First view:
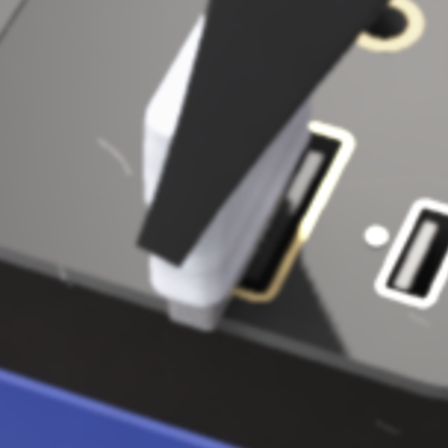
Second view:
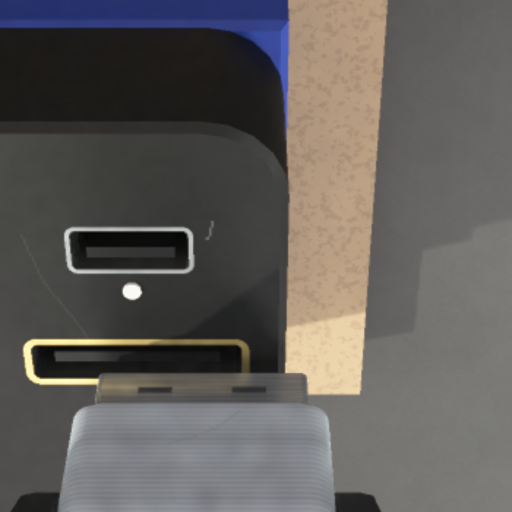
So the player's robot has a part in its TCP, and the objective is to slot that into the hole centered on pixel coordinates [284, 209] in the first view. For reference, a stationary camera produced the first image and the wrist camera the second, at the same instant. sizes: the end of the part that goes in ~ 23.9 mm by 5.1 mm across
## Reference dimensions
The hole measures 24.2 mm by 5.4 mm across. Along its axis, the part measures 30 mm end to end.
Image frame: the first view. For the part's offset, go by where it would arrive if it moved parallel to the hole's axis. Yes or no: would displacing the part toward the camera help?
No
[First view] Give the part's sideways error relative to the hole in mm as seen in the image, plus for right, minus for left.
-5.5 mm
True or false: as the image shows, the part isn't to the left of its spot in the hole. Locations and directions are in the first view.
False
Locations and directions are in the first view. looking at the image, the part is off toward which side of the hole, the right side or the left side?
the left side
